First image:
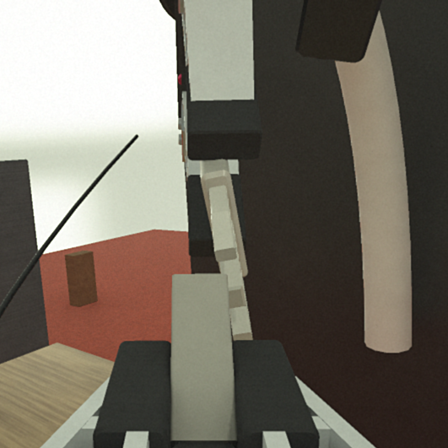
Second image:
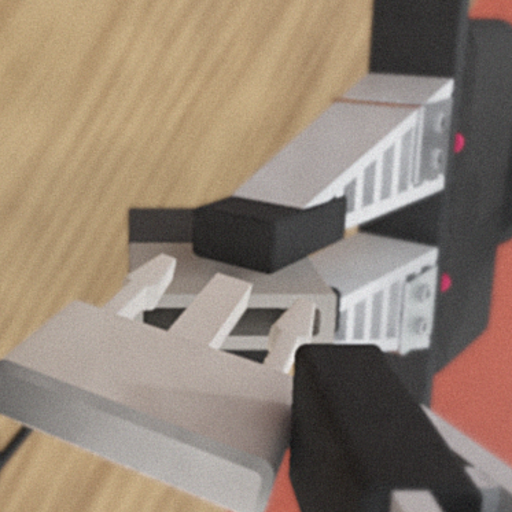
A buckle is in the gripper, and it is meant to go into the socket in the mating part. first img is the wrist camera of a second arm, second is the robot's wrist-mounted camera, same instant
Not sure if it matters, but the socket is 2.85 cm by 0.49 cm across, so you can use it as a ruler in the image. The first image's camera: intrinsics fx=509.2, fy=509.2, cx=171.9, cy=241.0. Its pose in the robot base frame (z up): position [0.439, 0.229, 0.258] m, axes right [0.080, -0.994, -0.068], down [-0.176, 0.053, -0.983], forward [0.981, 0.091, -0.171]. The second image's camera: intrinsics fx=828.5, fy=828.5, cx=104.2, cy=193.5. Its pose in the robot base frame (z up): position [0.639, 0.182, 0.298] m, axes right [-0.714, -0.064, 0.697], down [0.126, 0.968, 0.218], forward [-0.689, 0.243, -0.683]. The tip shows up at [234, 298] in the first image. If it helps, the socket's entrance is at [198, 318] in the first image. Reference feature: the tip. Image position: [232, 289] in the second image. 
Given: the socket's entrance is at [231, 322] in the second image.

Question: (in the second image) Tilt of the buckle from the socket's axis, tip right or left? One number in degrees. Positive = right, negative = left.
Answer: 20
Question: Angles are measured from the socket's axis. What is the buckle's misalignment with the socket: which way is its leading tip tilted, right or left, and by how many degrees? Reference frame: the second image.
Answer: Right, 20 degrees
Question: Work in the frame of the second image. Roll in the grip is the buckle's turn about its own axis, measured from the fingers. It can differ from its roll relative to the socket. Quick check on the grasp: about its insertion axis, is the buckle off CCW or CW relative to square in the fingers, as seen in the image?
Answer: CW
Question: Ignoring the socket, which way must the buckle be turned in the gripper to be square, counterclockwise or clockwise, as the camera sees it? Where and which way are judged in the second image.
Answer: It must be turned counterclockwise in the gripper.
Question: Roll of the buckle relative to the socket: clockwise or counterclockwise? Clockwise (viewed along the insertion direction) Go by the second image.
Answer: Clockwise
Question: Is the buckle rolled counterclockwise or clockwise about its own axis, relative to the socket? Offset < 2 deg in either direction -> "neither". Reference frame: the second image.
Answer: Clockwise
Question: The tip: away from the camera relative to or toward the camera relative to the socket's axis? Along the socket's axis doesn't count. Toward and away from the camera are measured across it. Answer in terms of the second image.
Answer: Toward
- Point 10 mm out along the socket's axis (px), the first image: [197, 275]
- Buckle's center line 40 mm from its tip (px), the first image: [222, 204]
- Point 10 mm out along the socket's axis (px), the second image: [239, 348]
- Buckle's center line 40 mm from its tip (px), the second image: [141, 409]
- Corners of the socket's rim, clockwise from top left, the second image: [142, 307], [321, 307], [319, 336], [142, 336]
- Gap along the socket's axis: 5 mm
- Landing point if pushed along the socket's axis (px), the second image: [228, 278]
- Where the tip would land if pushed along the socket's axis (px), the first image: [236, 319]
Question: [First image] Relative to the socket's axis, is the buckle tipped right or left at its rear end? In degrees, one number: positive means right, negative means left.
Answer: -1
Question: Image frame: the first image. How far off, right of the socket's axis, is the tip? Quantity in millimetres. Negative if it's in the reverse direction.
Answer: 7
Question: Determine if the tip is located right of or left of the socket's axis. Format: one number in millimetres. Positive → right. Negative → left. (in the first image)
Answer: 7
